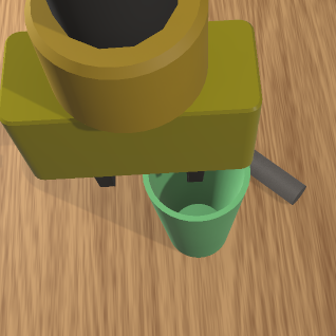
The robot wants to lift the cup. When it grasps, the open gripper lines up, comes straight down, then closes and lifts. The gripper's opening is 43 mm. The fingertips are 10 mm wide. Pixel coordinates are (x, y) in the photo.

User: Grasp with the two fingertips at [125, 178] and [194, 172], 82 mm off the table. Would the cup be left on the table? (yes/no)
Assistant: no
